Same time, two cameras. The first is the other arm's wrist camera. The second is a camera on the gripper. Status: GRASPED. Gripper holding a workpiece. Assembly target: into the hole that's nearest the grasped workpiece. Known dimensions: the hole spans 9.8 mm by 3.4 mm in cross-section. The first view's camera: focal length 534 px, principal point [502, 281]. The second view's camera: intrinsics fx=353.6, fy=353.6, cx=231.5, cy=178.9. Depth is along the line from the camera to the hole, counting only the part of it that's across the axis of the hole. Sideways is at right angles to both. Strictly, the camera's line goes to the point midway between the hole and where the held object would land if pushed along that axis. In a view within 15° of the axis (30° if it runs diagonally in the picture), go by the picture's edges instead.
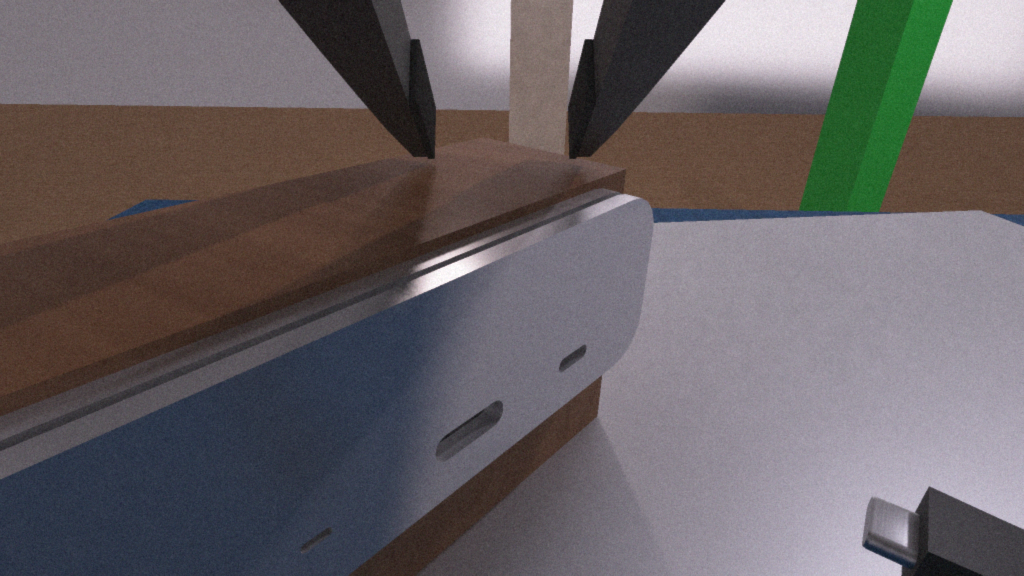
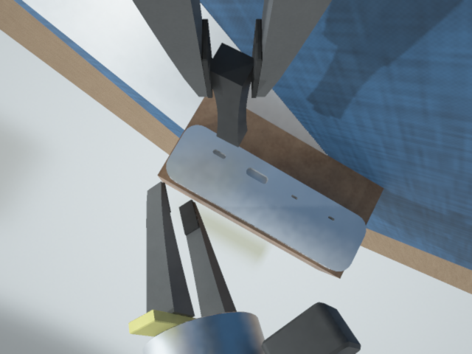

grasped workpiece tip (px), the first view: [867, 520]
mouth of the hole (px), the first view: [573, 358]
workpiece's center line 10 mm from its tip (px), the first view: [950, 556]
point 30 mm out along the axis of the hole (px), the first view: [707, 425]
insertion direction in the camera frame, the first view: [-0.73, -0.32, 0.61]
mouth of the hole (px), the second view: [219, 154]
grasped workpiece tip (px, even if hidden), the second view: [231, 136]
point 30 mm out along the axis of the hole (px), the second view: [223, 145]
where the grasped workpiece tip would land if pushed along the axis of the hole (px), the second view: [222, 155]
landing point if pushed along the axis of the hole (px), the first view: [566, 364]
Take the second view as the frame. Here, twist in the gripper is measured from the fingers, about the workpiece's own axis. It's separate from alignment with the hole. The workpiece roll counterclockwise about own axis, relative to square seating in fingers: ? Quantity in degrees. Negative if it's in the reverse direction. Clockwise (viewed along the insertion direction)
-28
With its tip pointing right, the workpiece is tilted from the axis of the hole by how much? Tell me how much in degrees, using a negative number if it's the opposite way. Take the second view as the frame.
7
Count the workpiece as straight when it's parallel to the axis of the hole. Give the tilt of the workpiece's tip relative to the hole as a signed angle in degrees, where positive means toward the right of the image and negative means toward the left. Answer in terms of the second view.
+7°
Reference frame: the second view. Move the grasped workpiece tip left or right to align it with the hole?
left
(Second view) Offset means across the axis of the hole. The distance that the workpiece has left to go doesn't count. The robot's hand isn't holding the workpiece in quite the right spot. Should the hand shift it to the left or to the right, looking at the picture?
It should shift it to the left.
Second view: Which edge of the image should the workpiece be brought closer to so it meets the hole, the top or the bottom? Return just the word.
top
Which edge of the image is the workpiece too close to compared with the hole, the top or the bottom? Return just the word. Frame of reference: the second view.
bottom
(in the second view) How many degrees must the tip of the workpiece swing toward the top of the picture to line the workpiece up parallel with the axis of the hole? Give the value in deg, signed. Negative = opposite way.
4
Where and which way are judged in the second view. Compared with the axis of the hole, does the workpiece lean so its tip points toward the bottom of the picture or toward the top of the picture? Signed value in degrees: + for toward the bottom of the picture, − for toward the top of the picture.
4
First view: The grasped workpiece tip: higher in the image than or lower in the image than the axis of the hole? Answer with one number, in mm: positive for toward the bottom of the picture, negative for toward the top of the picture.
1.9
